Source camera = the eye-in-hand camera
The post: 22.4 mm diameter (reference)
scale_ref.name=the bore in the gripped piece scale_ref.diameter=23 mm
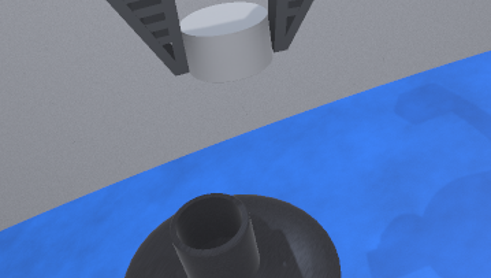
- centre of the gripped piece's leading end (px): [230, 62]
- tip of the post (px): [208, 222]
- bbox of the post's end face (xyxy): [170, 193, 247, 254]
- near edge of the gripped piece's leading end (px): [237, 80]
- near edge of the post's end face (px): [214, 252]
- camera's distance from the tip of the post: 13.0 cm
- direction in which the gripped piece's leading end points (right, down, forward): [0.12, 0.72, 0.69]
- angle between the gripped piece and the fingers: 26.3°
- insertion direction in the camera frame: [0.14, 0.66, 0.74]
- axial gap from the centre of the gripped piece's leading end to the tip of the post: 22.4 mm
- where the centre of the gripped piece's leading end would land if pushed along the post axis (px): [242, 119]
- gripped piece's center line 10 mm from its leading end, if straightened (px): [224, 33]

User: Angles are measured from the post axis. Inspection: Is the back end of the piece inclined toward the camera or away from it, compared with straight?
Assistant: The back end is inclined 3.8° away from the camera.

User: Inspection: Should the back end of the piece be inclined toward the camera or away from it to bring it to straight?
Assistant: The back end should be inclined 3.8° toward the camera.

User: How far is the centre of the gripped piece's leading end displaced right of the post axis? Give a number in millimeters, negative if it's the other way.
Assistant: +17.3

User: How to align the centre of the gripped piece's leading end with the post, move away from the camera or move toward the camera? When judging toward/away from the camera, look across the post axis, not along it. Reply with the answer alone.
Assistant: toward

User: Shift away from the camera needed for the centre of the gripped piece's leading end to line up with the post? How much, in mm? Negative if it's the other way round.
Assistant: -40.7
